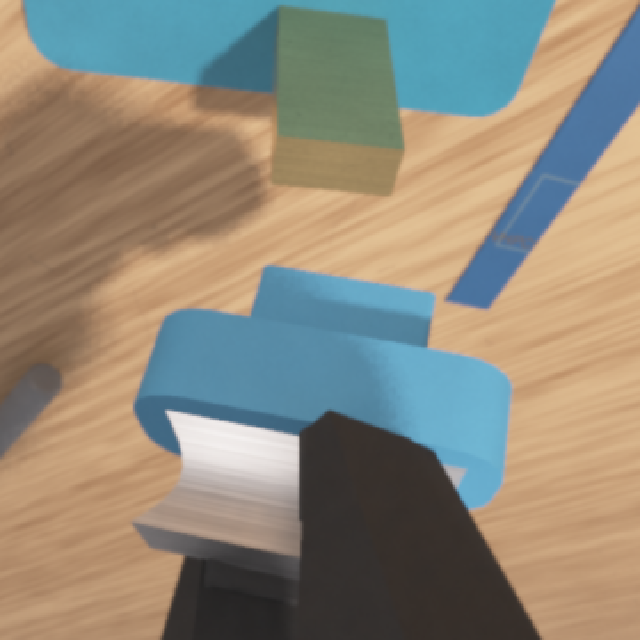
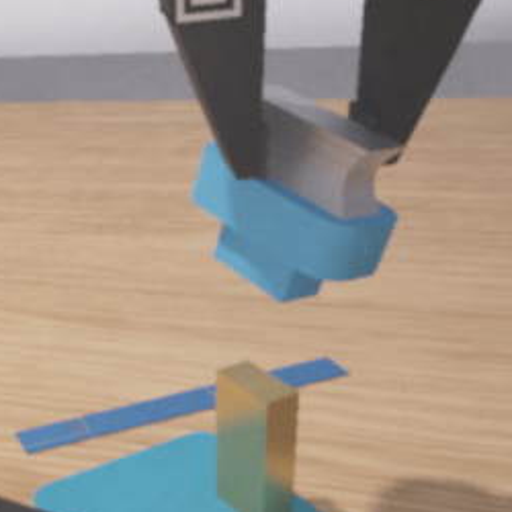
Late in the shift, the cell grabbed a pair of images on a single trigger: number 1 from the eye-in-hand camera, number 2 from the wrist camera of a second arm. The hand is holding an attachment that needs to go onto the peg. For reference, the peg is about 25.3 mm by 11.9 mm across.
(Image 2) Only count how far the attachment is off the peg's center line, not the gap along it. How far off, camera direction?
2.2 mm too far from the camera.
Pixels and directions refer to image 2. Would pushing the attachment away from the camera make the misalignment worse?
Yes
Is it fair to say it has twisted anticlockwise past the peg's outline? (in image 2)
Yes
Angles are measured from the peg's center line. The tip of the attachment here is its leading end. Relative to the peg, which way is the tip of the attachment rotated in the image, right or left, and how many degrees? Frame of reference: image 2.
Left, 15 degrees
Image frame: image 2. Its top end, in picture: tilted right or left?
right
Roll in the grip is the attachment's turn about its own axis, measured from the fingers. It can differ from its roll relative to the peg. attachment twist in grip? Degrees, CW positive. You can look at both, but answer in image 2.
-31°
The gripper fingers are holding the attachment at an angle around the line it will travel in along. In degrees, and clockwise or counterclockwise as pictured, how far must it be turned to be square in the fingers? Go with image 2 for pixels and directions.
31 degrees, clockwise
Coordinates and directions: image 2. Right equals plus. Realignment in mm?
-1.1 mm
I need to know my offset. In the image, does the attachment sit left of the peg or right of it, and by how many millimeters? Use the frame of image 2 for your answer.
Right of it, 1.1 mm
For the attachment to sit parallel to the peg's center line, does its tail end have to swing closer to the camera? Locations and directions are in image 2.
No
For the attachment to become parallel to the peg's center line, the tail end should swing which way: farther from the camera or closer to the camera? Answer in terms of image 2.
Farther
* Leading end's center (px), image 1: [347, 302]
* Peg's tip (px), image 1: [336, 167]
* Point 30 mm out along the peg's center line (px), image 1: [342, 276]
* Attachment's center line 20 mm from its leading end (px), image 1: [325, 403]
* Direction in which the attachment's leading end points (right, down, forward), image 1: [0.21, -0.87, 0.44]
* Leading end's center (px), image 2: [264, 275]
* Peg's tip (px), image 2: [256, 380]
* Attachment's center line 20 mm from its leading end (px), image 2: [286, 212]
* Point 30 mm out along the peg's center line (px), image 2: [259, 291]
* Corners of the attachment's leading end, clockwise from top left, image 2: [210, 255], [249, 249], [319, 295], [281, 304]
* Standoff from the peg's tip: 34.1 mm
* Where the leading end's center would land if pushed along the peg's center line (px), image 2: [260, 377]
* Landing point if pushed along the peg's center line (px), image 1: [339, 176]
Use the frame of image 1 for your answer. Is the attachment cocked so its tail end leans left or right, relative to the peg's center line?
Left
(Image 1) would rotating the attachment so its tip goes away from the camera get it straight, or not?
yes
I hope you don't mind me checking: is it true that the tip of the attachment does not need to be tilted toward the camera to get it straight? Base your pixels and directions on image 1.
Yes
